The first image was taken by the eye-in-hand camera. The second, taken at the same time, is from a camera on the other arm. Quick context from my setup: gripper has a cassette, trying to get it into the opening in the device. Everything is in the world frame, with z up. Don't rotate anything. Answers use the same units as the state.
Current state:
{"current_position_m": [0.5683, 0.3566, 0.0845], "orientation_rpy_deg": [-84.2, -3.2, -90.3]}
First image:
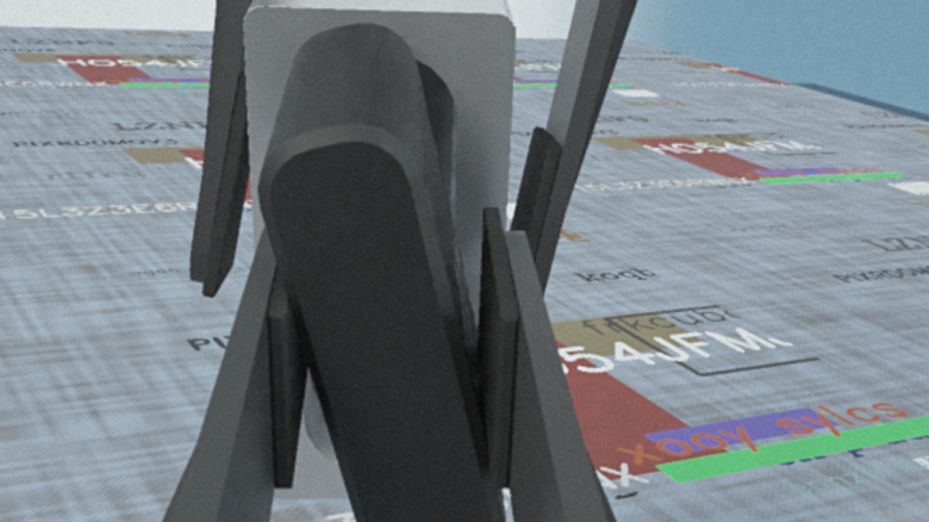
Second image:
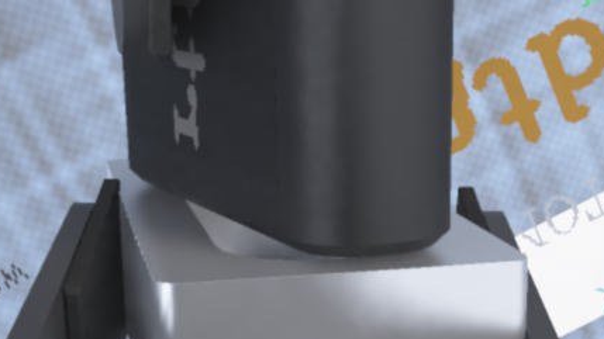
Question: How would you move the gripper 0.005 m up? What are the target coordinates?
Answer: [0.5683, 0.3566, 0.0895]
